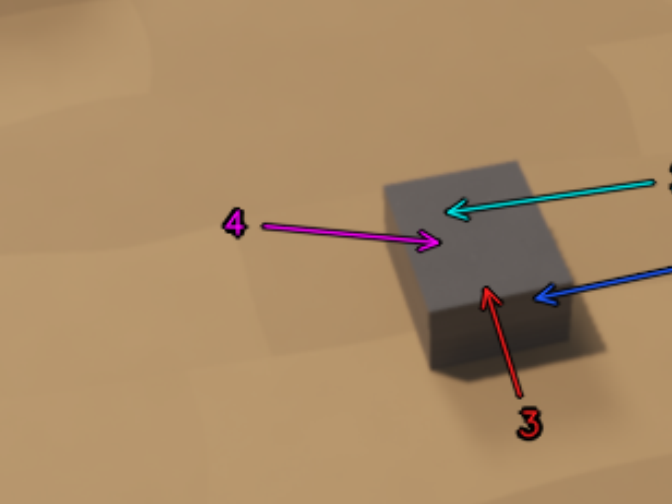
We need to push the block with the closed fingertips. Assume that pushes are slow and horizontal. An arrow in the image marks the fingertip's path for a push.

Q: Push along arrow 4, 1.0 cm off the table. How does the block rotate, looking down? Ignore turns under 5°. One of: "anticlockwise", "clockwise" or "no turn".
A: clockwise
